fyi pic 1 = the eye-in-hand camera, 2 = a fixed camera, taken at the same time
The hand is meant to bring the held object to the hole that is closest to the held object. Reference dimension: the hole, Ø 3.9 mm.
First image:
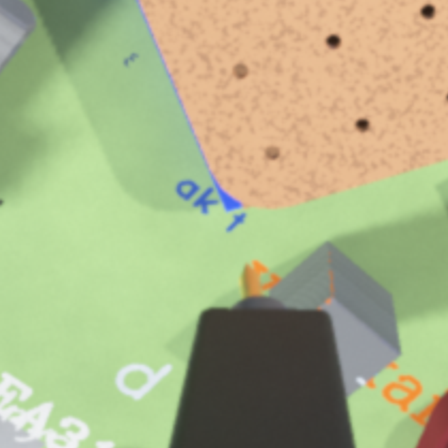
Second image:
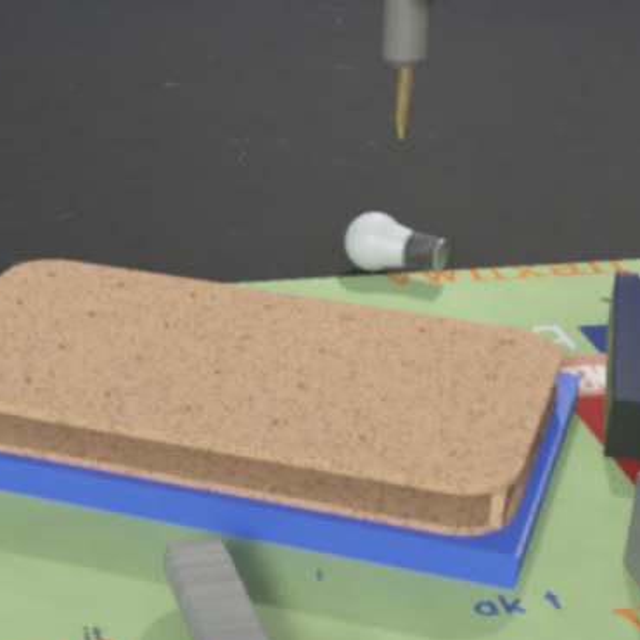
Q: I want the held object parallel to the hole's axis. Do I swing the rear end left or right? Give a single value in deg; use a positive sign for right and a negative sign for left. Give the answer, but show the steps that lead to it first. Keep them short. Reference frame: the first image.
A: Leading end at (246, 264)
10 mm back along its center line: (252, 297)
If it were straight, that would be at (244, 303)
The difference has a component of 7.0 px right
At about 6.56 px/mm, that's 7.0 / 6.56 = 1.1 mm
Its rear end leans asin(1.1 / 10) = 6° that way, so its leading end points left
Final answer: -6
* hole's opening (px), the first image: (240, 71)
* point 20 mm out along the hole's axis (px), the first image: (236, 109)
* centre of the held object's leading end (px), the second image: (401, 140)
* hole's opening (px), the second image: (367, 438)
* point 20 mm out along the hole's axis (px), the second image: (373, 365)
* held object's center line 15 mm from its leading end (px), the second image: (404, 72)
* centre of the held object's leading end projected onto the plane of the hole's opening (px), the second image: (376, 432)
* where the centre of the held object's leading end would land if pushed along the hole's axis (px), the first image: (257, 72)
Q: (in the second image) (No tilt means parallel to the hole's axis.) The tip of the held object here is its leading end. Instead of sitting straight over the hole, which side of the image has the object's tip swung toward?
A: Right
